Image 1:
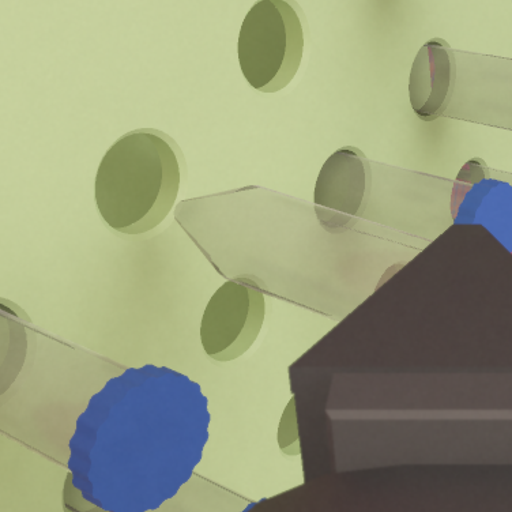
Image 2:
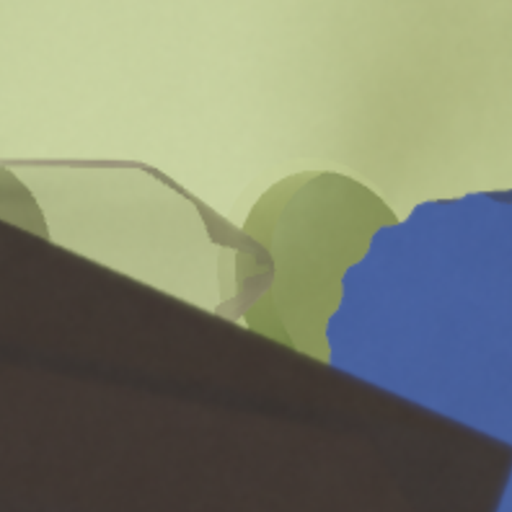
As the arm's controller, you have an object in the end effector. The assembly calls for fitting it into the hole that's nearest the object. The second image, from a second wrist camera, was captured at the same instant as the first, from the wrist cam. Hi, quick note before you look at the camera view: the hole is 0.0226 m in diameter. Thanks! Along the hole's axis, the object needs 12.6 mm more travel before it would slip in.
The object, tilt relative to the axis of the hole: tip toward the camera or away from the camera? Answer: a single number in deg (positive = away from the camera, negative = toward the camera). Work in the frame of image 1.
-1.8

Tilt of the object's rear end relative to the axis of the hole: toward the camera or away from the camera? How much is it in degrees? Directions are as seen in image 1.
Away, 1.8 degrees

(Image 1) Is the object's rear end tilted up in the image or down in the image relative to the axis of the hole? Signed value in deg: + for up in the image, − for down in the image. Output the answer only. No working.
-1.3

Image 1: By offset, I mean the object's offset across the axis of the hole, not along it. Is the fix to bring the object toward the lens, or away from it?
Toward the lens, 1.2 mm.

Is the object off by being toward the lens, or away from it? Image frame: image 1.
Away from the lens, 1.2 mm.
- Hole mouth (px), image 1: (143, 185)
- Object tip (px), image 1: (183, 211)
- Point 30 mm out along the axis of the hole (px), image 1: (242, 215)
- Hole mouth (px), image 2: (316, 283)
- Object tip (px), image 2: (252, 268)
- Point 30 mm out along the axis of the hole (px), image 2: (119, 309)
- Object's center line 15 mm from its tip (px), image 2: (151, 273)
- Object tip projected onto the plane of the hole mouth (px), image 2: (330, 259)
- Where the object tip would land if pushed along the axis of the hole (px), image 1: (143, 199)
